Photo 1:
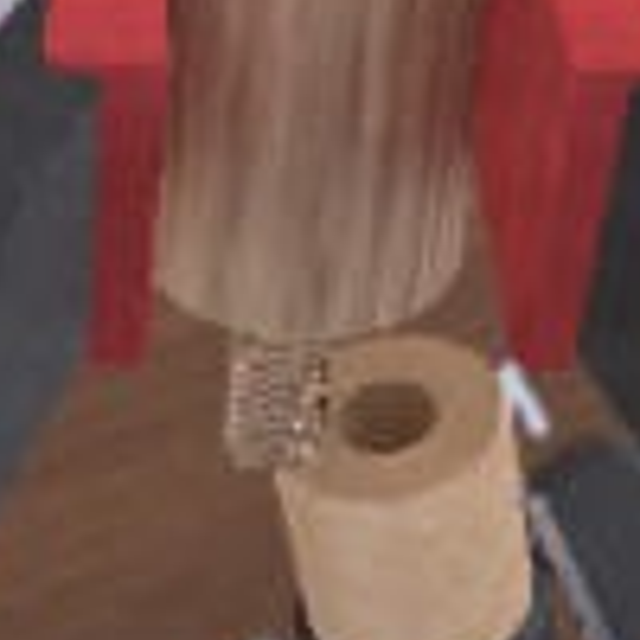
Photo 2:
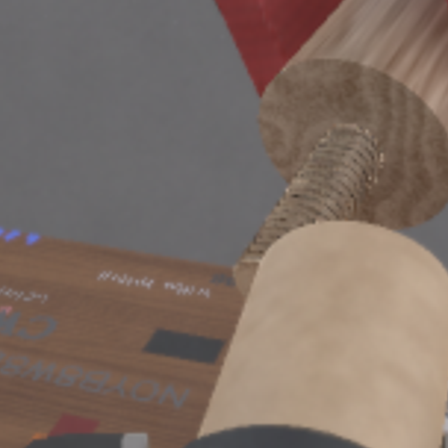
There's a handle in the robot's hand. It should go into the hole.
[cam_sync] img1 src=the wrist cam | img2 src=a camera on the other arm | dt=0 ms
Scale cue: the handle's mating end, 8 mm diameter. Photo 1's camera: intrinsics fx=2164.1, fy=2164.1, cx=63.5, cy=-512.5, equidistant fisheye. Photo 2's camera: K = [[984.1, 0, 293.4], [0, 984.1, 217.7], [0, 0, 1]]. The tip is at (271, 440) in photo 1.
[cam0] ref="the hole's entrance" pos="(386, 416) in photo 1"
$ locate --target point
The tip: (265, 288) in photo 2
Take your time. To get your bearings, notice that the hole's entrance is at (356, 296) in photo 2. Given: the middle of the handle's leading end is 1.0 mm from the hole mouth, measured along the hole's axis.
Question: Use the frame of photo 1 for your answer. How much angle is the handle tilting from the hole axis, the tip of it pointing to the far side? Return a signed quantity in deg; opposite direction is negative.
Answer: +1.1

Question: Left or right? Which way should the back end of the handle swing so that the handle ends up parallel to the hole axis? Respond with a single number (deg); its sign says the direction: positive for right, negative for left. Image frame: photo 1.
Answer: -13.7

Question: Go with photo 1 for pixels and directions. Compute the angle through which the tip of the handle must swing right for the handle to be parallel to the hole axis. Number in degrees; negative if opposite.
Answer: +13.7

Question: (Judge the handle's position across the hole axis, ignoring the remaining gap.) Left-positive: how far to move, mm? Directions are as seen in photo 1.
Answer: -9.5 mm

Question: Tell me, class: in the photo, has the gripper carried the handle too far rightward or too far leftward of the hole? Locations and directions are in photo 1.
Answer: It has carried it too far leftward.

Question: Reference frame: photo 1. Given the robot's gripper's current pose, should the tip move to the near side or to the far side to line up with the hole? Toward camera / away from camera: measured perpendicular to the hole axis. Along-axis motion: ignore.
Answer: far side

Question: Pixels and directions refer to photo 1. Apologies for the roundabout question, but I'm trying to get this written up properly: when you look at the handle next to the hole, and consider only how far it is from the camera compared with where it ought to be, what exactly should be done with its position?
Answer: Move it farther from the camera
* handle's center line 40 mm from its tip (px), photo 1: (316, 50)
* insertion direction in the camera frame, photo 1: [0.21, 0.91, 0.34]
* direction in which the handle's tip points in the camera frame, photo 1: [-0.03, 0.93, 0.36]
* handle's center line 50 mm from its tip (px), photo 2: (432, 27)
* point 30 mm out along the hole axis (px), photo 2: (398, 123)
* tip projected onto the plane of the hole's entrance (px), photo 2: (263, 295)
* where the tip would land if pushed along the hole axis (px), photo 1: (273, 448)

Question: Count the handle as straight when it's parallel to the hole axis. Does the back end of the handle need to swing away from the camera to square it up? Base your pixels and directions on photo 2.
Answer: Yes
